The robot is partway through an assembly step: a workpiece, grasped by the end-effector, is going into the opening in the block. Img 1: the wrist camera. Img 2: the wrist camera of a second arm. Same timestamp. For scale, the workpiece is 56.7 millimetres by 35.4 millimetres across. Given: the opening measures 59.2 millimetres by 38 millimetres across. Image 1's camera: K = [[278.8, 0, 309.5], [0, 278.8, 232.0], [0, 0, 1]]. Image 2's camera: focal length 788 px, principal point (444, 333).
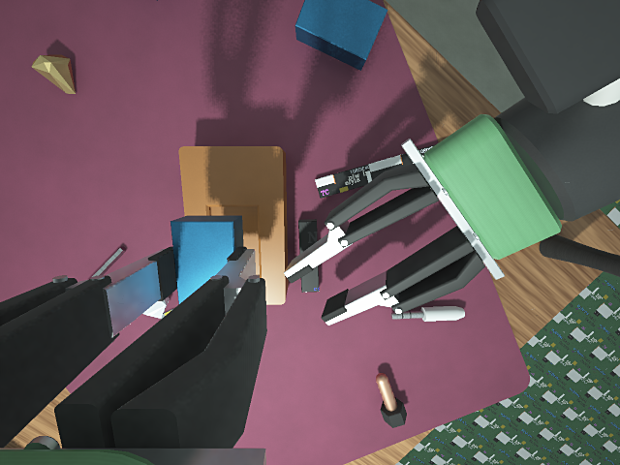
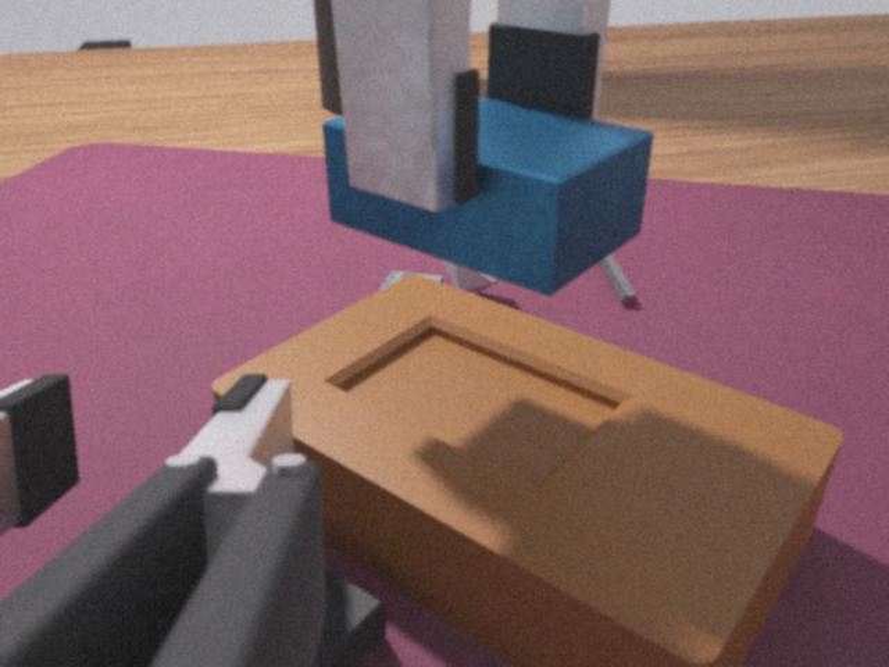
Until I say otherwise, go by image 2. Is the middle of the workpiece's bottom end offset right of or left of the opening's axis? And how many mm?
right, 1 mm
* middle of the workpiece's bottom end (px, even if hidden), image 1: (217, 258)
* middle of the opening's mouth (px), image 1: (234, 243)
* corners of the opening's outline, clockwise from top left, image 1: (208, 207), (256, 207), (259, 278), (213, 278)
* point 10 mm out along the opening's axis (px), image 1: (231, 246)
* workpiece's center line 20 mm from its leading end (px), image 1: (206, 268)
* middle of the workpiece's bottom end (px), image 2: (482, 229)
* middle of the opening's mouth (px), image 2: (476, 388)
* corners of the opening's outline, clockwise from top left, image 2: (334, 380), (431, 319), (622, 396), (536, 480)
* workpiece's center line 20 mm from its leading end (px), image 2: (484, 138)
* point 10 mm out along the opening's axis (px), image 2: (476, 353)
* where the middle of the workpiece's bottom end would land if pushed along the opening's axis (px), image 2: (478, 389)
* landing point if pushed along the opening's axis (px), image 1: (234, 242)
